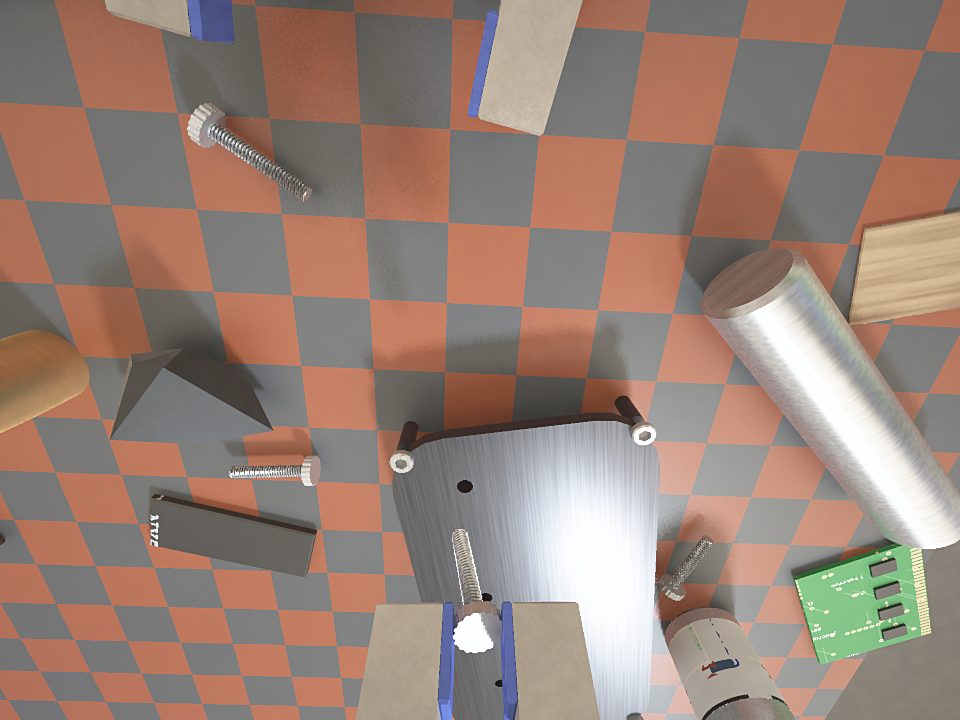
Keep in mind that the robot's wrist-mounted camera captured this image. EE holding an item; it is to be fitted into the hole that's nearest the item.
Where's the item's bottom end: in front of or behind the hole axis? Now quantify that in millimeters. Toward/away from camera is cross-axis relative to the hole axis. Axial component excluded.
in front, 4 mm
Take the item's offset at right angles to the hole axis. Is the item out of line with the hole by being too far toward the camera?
Yes
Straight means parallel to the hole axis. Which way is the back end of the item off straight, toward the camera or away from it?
Toward the camera, by 8°.
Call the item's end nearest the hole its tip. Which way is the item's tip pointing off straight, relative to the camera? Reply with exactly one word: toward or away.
away
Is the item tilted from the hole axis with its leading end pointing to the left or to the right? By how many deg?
left, 9 degrees
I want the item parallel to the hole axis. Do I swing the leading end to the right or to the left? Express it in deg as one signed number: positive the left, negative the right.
-9
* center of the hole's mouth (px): (464, 486)
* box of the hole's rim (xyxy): [456, 480, 473, 493]
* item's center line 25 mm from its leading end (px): (476, 622)
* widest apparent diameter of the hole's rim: 16 px
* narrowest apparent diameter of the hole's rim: 13 px
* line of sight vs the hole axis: 40 degrees
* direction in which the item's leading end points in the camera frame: [-0.18, -0.27, 0.95]
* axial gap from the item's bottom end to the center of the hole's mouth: 22 mm
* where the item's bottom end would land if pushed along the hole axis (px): (462, 476)
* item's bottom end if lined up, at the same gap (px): (462, 545)
